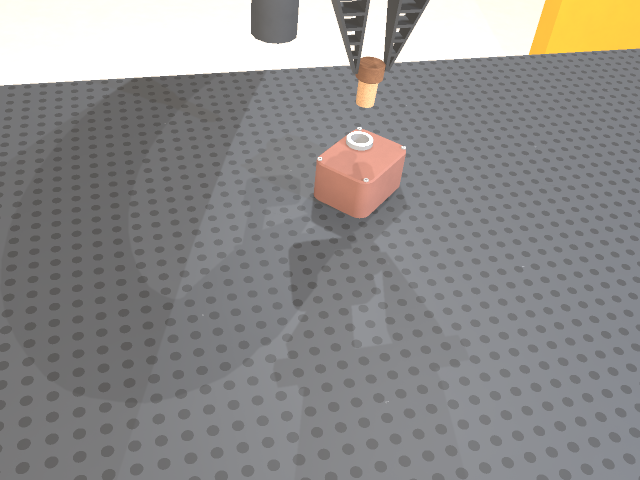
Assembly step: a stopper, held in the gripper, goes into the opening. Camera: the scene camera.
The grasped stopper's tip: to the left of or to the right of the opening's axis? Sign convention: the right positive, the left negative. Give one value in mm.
-0.1
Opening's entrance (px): (359, 138)
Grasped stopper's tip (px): (364, 103)
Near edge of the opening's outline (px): (359, 143)
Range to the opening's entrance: 67.1 cm
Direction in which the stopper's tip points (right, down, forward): [-0.11, 0.75, 0.65]
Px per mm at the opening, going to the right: 1.0
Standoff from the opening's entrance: 40.9 mm
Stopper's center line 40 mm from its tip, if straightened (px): (370, 64)
